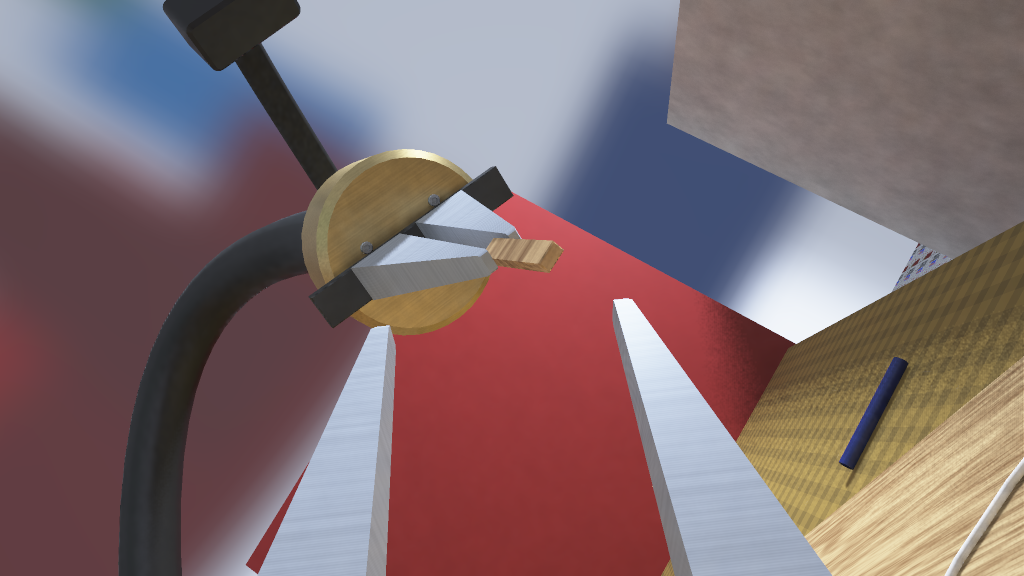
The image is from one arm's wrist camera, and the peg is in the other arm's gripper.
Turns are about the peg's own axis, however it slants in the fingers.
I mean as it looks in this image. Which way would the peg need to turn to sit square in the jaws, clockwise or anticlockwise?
Clockwise
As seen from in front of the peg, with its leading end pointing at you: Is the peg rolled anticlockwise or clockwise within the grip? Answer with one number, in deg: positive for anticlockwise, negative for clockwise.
+20
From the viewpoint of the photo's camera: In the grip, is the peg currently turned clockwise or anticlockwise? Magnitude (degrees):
20° anticlockwise
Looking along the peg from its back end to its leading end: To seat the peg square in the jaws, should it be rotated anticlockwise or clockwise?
Anticlockwise
